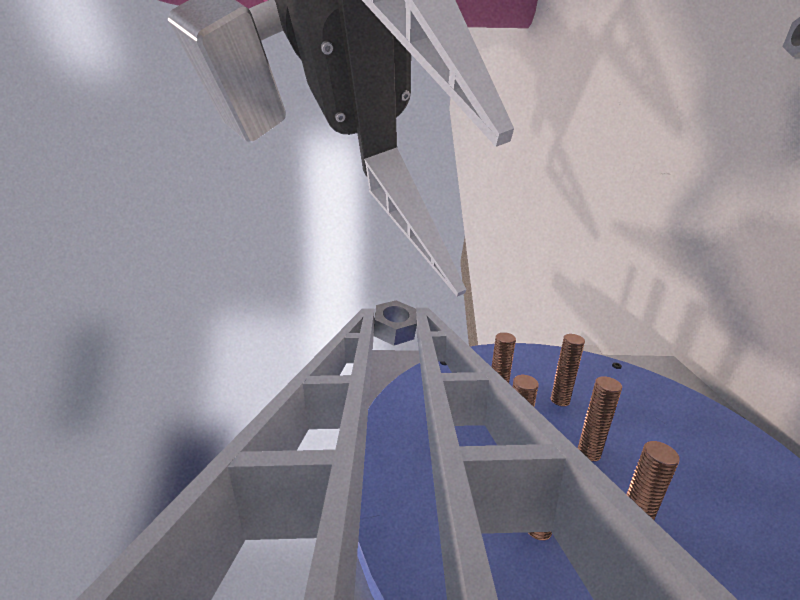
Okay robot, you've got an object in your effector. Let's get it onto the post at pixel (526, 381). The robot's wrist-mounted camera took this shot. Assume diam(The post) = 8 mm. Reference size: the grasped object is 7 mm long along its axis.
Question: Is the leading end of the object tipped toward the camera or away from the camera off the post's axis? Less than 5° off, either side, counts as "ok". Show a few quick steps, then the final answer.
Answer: Leading end at (393, 330)
10 mm back along its center line: (397, 305)
If it were straight, that would be at (394, 302)
The difference has a component of 2.5 px toward the camera
At about 1.5 px/mm, that's 2.5 / 1.5 = 1.7 mm
Its rear end leans asin(1.7 / 10) = 10° that way, so its leading end points away from the camera
So: Away
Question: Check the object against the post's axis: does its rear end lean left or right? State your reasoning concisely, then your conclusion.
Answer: Leading end at (393, 330)
10 mm back along its center line: (397, 305)
If it were straight, that would be at (394, 302)
The difference has a component of 4.4 px right
At about 3.21 px/mm, that's 4.4 / 3.21 = 1.4 mm
Its rear end leans asin(1.4 / 10) = 8° that way, so its leading end points left
So: Right
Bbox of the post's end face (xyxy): [514, 374, 538, 388]
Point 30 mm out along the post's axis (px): (541, 296)
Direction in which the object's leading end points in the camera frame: [-0.12, 0.81, 0.57]
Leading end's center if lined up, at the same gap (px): (533, 340)
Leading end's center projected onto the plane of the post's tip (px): (393, 370)
